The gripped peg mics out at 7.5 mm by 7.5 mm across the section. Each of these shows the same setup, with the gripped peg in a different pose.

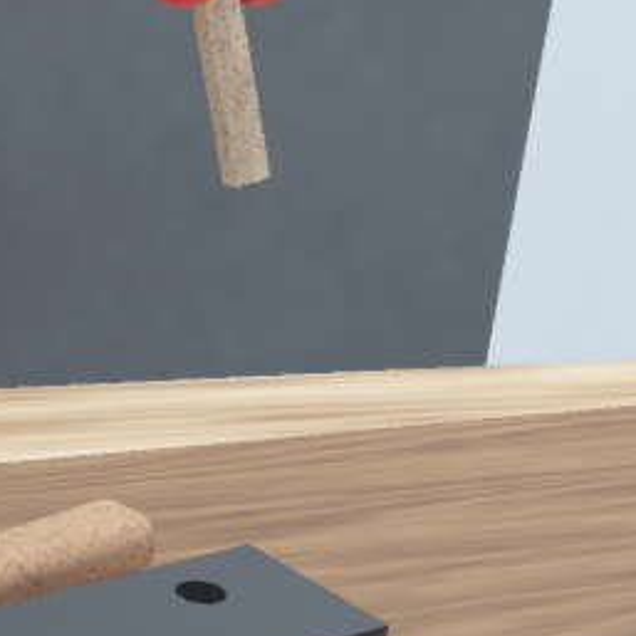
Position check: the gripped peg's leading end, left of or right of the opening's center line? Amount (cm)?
Left, 0.1 cm
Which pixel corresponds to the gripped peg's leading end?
[246, 179]
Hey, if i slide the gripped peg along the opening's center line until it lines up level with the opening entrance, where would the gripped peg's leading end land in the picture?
[196, 565]

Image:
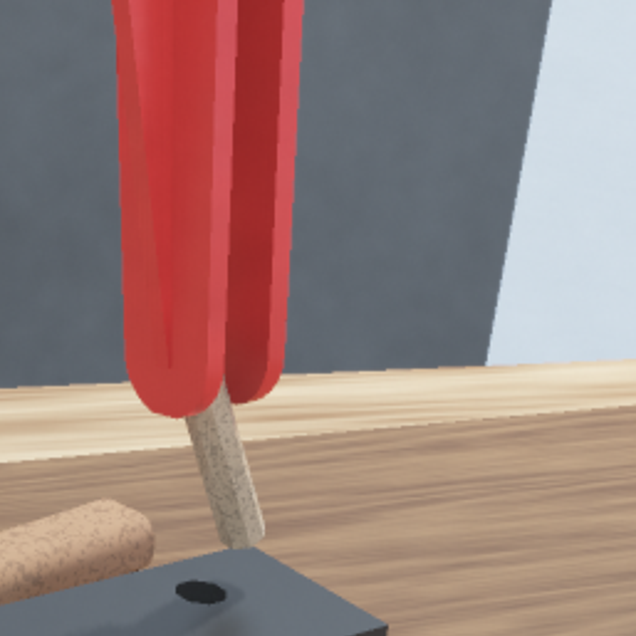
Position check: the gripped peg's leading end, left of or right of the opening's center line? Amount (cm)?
Right, 0.6 cm
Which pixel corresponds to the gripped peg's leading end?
[243, 534]
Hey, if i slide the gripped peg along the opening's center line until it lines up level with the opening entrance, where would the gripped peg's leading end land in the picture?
[237, 576]

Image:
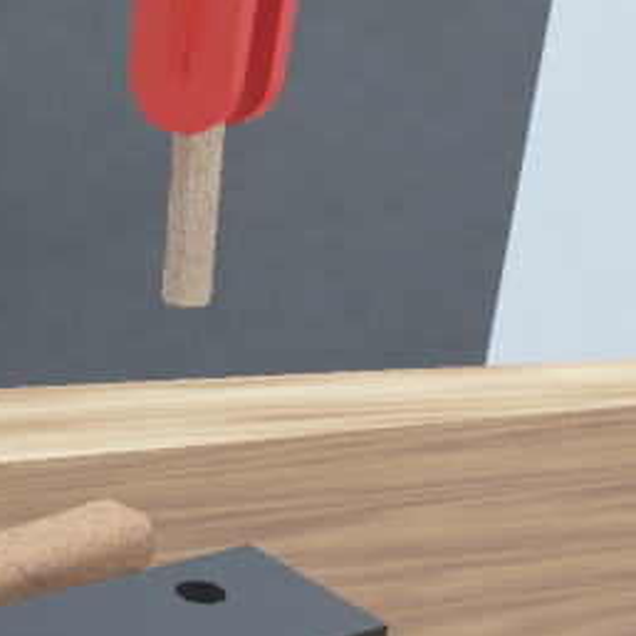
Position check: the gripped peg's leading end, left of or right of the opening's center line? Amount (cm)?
Left, 0.8 cm
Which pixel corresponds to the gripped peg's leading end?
[186, 301]
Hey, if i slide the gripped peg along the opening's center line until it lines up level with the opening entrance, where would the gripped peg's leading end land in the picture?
[153, 568]

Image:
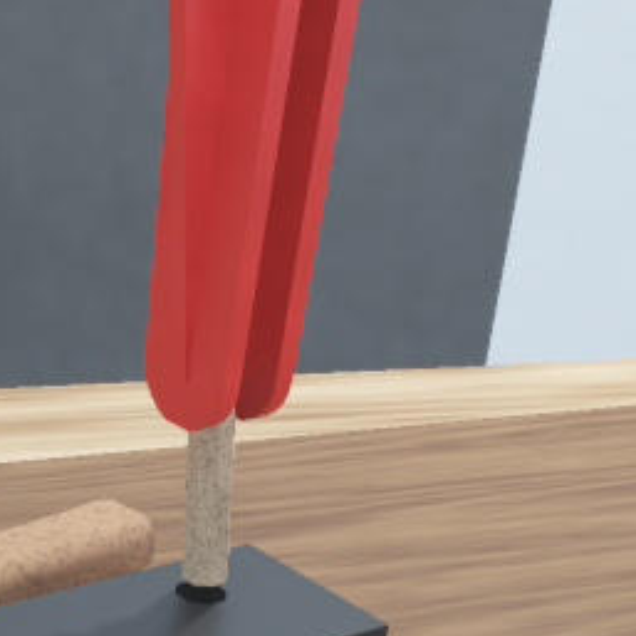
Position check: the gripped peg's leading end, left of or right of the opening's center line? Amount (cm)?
0.0 cm
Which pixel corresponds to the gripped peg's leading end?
[204, 577]
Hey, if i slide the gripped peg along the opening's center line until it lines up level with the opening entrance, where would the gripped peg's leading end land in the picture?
[202, 589]

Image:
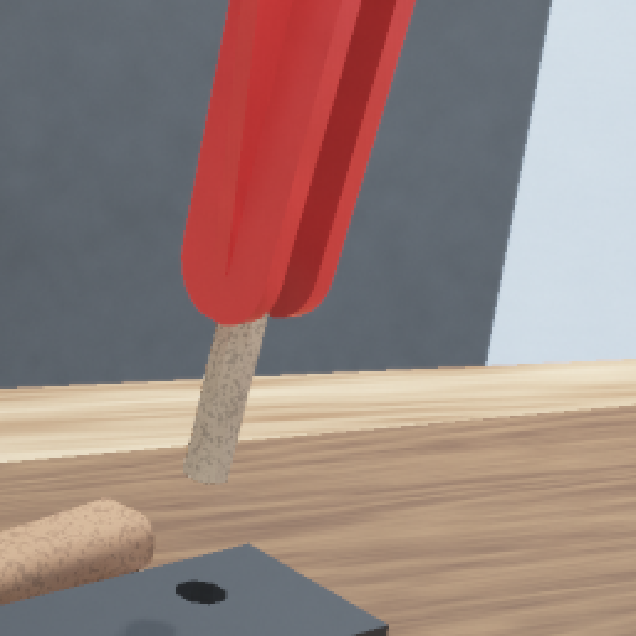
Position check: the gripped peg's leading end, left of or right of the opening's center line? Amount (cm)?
Left, 0.2 cm
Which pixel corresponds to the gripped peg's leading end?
[204, 474]
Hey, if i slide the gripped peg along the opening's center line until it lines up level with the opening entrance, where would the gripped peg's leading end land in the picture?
[189, 592]

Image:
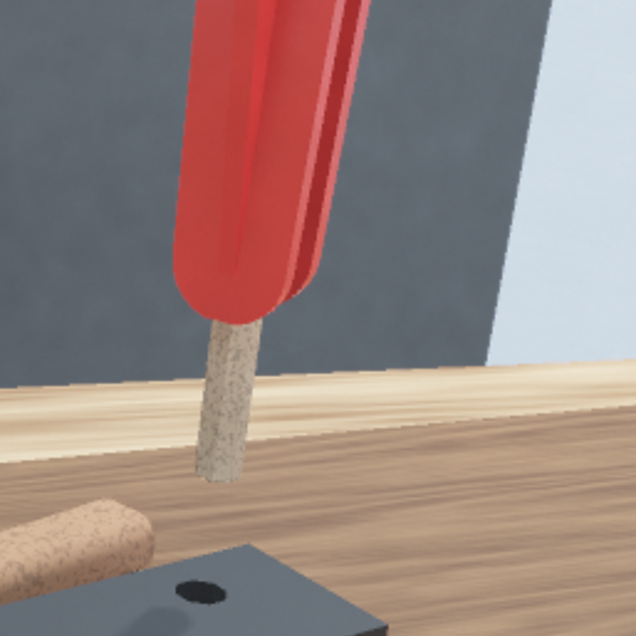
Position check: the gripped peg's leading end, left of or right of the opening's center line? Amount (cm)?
0.0 cm
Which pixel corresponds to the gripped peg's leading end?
[217, 474]
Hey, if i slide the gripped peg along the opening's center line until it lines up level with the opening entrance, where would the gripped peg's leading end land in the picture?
[202, 583]

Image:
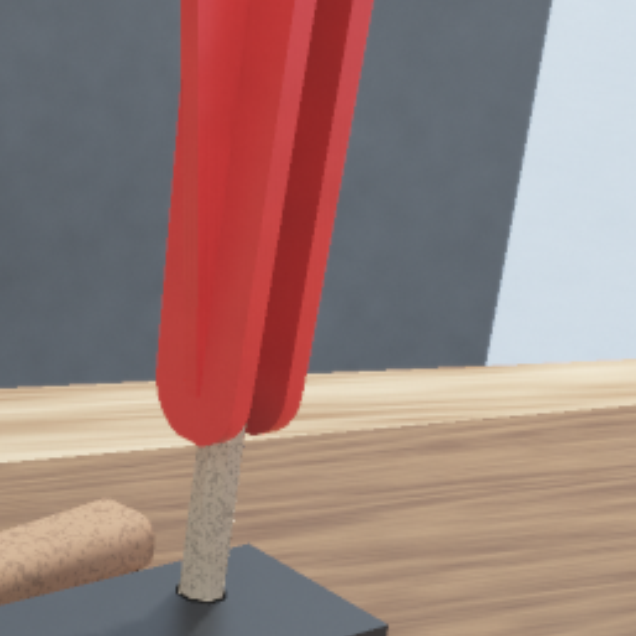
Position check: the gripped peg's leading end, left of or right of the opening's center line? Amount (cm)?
0.0 cm
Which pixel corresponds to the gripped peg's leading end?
[201, 591]
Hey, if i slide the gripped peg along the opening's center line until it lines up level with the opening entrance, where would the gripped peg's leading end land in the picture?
[201, 592]

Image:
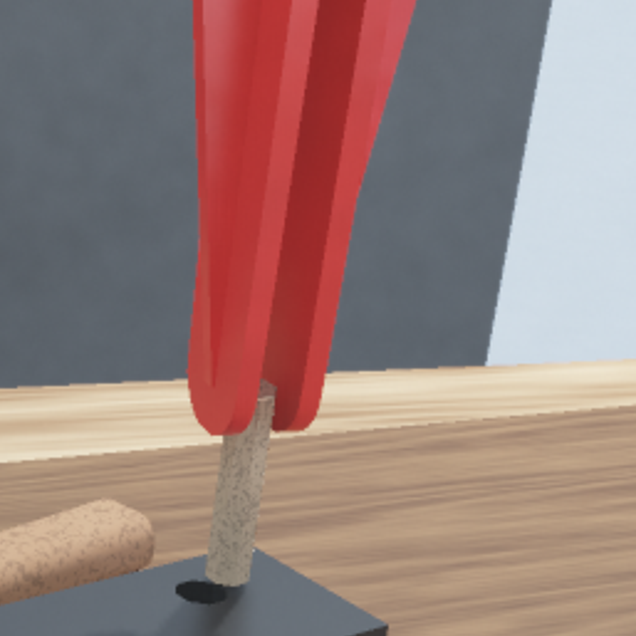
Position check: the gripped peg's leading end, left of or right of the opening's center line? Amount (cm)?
Right, 0.4 cm
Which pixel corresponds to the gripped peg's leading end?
[227, 574]
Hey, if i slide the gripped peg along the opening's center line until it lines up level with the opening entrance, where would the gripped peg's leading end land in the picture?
[226, 582]
